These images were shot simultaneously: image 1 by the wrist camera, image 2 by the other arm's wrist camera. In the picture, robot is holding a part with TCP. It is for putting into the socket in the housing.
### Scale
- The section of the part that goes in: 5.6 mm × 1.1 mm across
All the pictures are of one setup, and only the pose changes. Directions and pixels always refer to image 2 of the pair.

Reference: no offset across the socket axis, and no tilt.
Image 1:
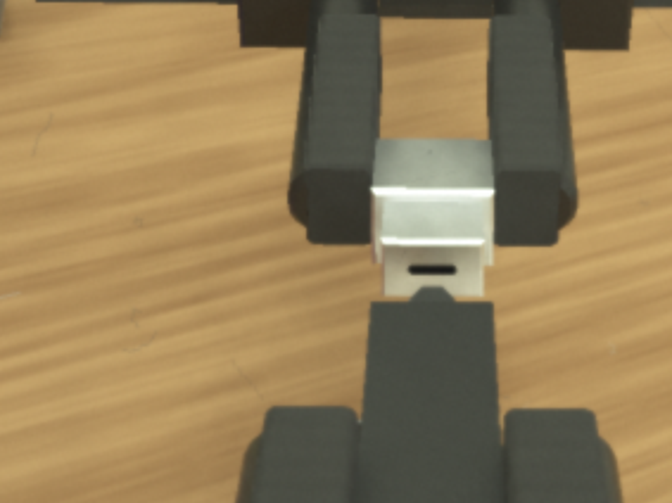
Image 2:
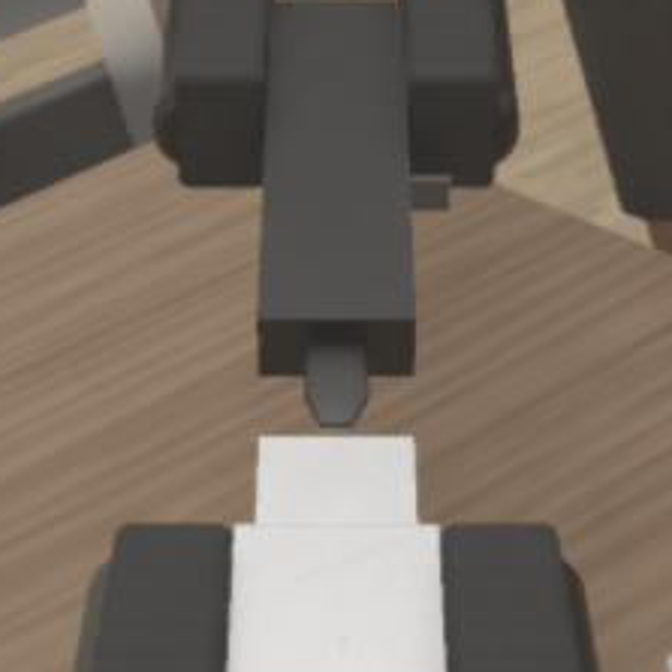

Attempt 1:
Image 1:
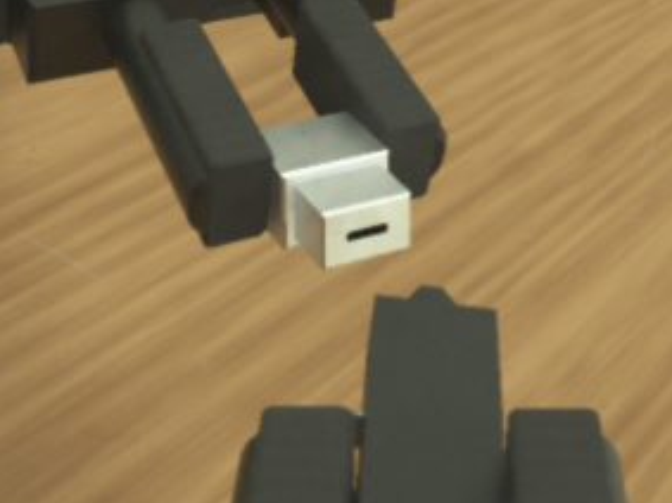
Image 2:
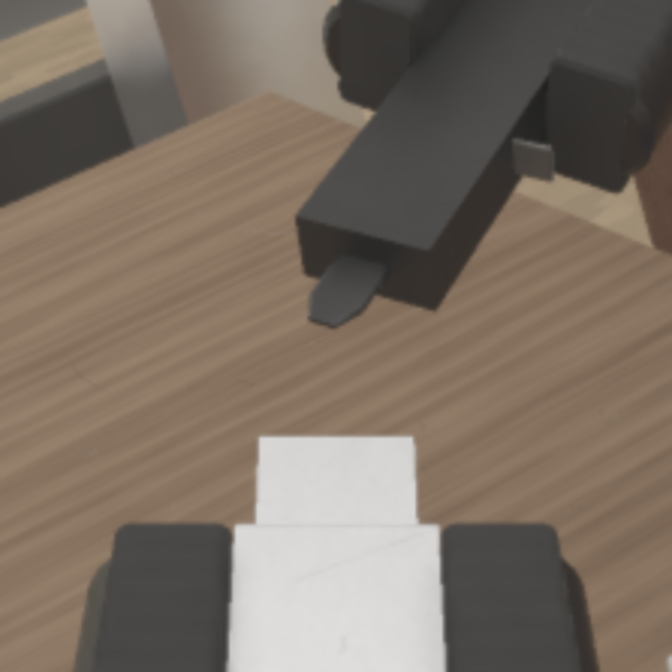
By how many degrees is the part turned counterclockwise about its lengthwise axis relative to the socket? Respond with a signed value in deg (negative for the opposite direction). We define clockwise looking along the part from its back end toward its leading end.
-8
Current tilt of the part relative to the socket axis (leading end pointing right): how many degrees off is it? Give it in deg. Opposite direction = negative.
-28
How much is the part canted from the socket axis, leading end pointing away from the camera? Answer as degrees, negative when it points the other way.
-2
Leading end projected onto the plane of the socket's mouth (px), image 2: [320, 466]
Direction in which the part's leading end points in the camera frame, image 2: [-0.46, 0.47, -0.75]
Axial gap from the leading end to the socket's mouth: 15.2 mm

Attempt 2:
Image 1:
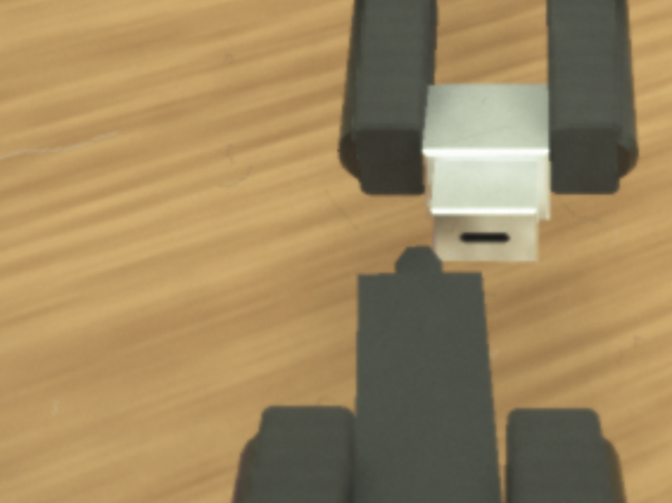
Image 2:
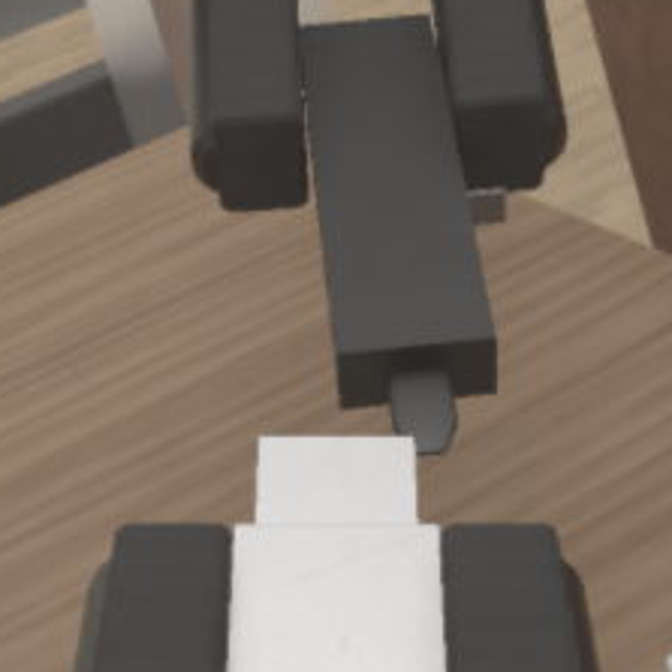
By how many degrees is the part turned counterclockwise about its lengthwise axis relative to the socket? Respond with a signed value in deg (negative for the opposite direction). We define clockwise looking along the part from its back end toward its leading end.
-3
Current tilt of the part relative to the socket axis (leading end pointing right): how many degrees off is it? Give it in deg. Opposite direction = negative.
5
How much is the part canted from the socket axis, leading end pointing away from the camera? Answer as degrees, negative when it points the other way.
0
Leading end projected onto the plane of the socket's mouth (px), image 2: [430, 467]
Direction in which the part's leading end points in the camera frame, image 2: [0.09, 0.55, -0.83]
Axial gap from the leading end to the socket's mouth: 1.4 mm
